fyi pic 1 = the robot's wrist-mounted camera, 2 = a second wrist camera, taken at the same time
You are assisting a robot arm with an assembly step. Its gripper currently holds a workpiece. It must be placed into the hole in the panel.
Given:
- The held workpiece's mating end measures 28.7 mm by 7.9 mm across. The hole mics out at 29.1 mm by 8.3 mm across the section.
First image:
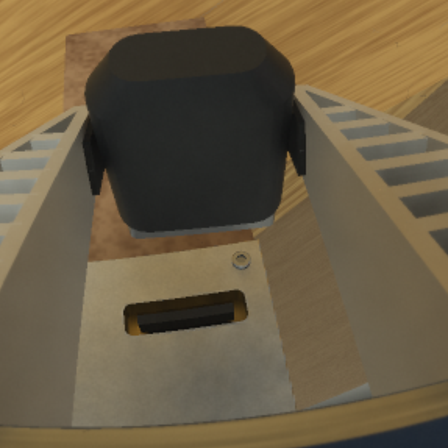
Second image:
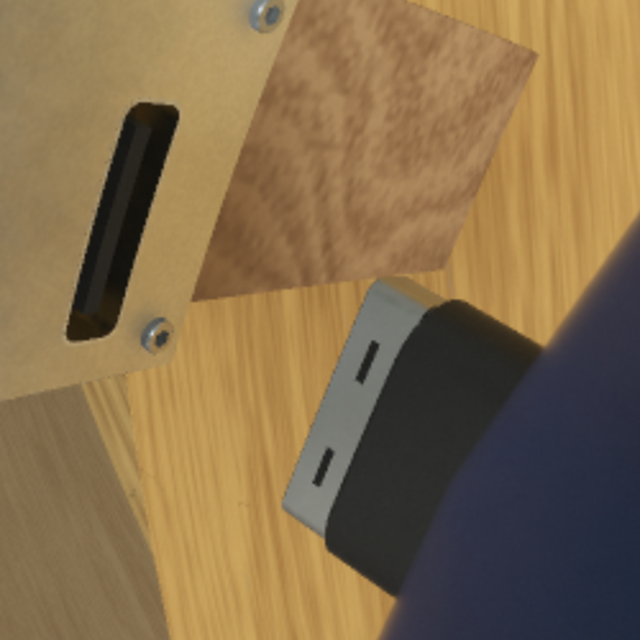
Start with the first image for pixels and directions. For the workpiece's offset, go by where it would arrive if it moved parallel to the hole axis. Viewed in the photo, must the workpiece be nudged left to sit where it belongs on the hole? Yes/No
Yes

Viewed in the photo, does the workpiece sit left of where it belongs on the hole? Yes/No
No

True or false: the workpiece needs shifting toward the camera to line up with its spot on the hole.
True

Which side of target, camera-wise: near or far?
Far.

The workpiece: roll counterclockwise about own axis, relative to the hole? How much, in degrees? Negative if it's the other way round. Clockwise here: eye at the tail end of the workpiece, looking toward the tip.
-3.3

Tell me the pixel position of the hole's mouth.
(185, 313)

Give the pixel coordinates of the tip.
(201, 216)

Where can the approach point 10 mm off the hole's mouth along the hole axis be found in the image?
(182, 298)

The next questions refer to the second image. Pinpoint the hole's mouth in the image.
(119, 225)

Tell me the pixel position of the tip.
(341, 395)

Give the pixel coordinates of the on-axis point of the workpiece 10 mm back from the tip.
(414, 443)

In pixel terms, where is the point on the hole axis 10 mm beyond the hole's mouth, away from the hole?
(175, 264)

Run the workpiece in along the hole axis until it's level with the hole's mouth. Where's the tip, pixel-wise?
(158, 271)

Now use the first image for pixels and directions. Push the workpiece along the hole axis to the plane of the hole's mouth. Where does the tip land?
(206, 276)

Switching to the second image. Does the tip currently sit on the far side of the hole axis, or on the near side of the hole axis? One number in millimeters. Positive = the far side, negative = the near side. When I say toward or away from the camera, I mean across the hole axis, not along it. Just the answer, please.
10.8
